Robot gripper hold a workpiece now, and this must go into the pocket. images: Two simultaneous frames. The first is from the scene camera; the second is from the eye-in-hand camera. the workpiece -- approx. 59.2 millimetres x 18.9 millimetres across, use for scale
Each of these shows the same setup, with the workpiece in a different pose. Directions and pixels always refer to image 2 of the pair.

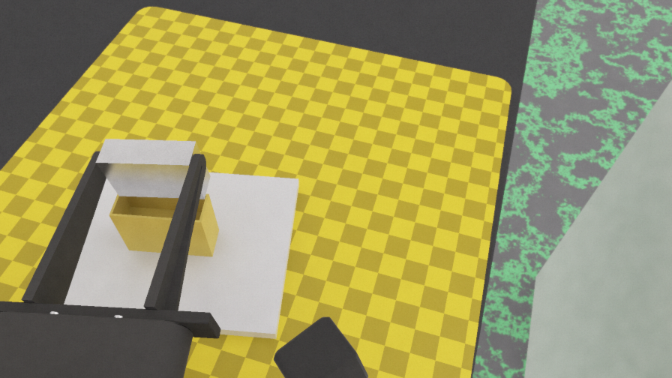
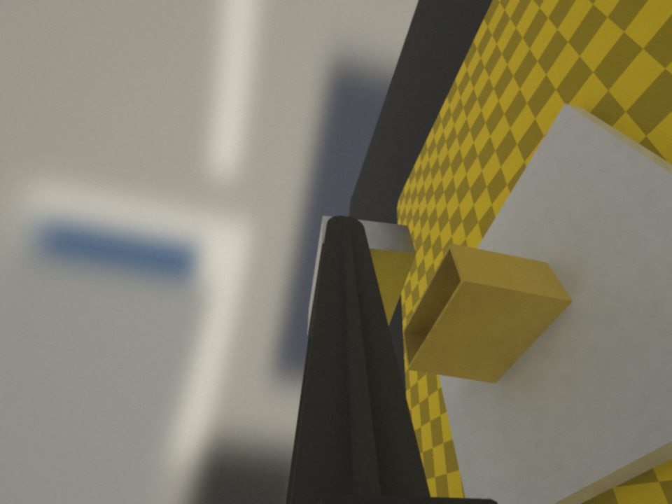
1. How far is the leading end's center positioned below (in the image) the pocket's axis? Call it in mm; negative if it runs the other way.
-7

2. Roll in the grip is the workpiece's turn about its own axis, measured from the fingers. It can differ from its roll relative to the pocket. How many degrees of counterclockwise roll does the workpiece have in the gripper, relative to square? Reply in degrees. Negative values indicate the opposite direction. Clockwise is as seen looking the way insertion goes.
0.0

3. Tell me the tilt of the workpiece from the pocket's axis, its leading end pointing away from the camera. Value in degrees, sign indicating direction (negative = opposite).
-1.0

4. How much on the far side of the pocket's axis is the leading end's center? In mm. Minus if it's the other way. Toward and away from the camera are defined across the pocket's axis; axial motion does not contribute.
-4
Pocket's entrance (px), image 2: (427,310)
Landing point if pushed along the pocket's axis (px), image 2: (433,295)

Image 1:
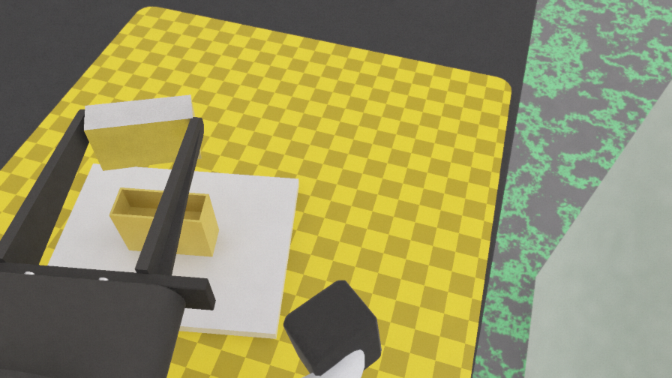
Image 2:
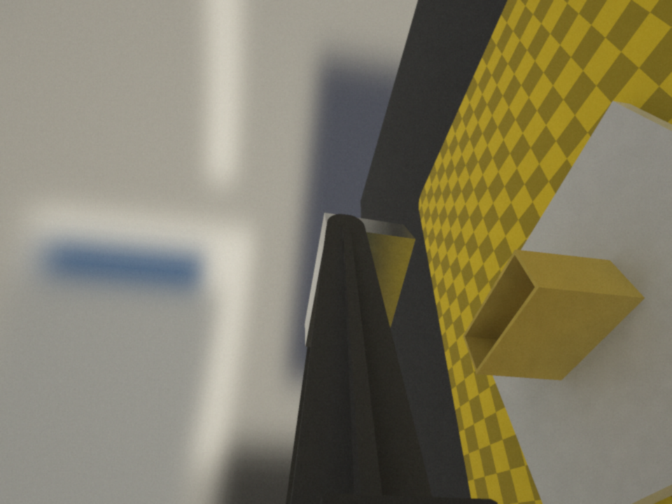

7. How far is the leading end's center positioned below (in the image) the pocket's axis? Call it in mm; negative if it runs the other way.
-8

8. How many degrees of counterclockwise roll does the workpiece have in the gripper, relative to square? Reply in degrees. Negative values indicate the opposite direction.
17.0

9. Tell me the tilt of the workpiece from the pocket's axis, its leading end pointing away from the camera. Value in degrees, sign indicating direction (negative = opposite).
2.7

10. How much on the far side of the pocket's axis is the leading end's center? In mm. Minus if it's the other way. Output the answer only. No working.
-3
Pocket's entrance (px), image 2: (494,315)
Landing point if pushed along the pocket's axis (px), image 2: (498,300)

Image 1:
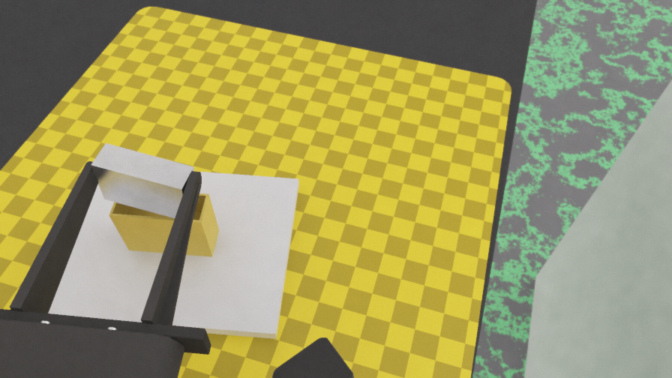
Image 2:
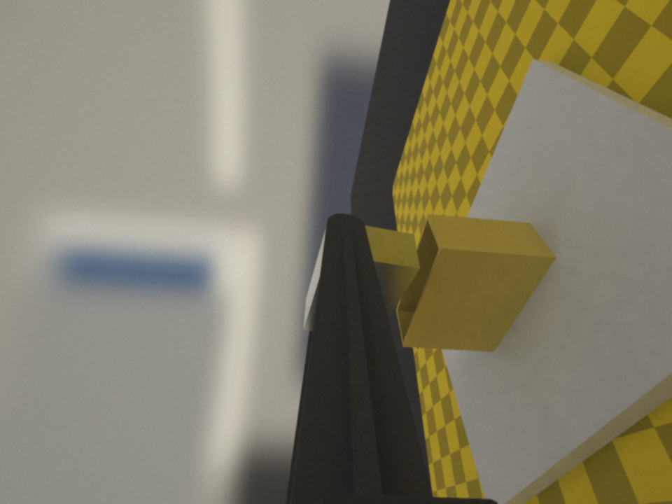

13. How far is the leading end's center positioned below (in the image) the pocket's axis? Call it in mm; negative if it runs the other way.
4

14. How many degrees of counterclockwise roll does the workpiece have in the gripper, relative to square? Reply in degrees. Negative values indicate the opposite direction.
-9.0

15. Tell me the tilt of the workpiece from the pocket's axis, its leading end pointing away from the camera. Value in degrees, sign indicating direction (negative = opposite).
4.2

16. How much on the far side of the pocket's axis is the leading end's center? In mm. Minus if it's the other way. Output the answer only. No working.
-1
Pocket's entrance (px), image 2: (414,284)
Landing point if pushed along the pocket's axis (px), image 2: (415,292)

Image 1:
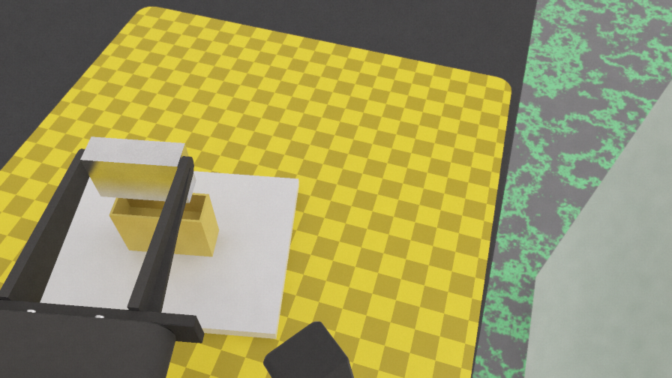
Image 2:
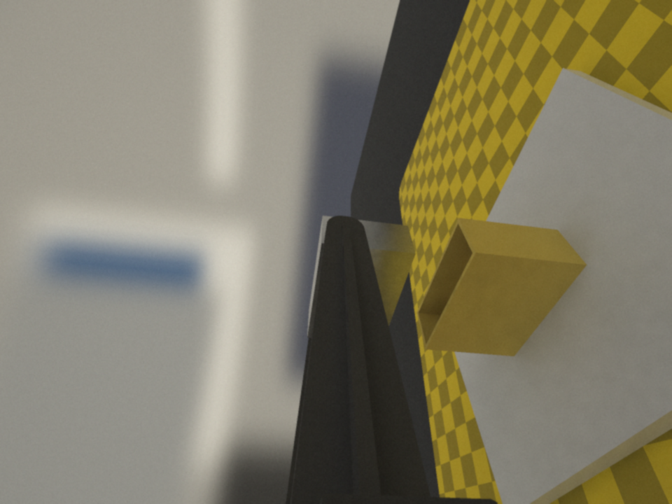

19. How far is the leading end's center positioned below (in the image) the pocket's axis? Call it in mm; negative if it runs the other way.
3

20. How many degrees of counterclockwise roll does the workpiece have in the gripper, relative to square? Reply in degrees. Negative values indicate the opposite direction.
0.0

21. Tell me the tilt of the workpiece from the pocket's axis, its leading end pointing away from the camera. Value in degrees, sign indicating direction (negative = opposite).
-0.7

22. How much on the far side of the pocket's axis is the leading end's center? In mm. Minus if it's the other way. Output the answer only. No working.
-2
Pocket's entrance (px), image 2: (441,287)
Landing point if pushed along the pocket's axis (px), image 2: (442,293)

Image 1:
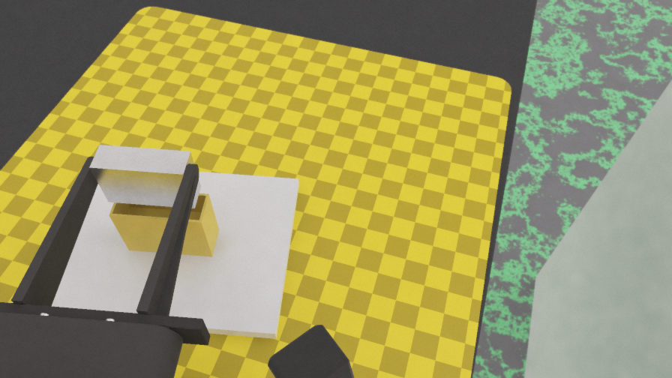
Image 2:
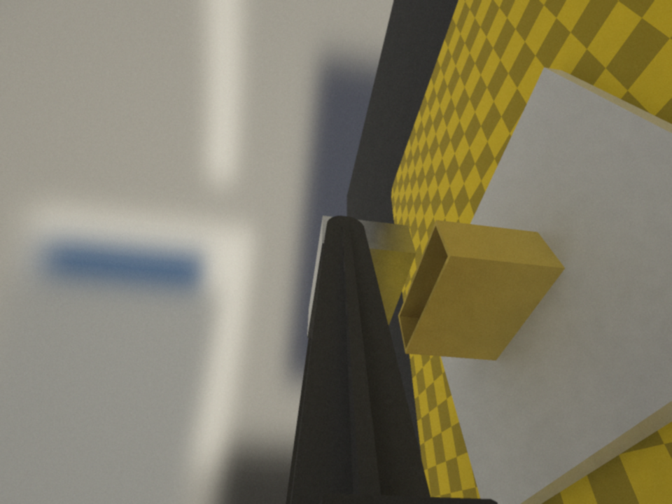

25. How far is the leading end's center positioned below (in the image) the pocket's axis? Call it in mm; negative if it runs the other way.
0

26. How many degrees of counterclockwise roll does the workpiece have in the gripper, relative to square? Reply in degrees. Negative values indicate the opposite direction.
0.0

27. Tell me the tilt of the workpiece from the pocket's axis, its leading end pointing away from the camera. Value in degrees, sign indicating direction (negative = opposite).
0.0

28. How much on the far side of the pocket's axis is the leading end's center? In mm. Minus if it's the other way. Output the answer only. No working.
0
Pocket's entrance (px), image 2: (419,291)
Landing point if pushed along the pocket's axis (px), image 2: (419,291)

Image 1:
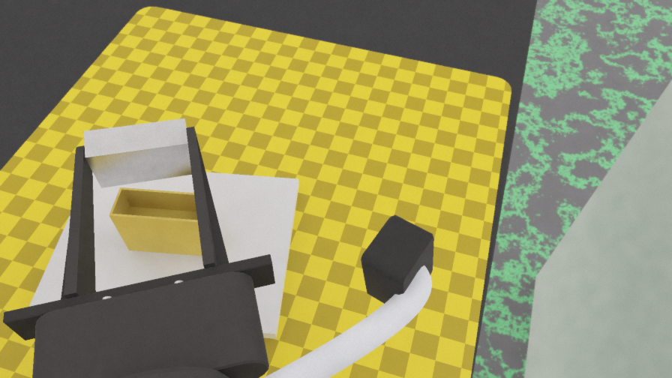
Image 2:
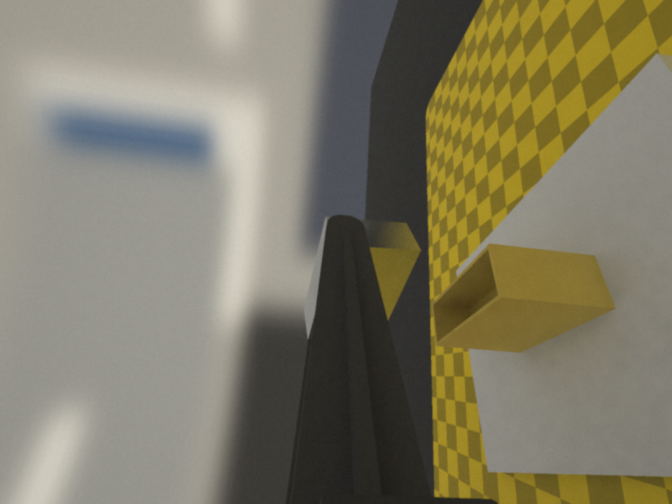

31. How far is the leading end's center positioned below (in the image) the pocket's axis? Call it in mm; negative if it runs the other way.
-5

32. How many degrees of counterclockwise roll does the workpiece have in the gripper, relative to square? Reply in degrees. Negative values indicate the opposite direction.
-0.3

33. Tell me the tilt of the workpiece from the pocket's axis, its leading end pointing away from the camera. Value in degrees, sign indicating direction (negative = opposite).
9.1

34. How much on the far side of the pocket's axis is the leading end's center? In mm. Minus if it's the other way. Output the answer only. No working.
5
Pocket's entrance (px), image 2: (459,301)
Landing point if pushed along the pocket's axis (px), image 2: (456,290)
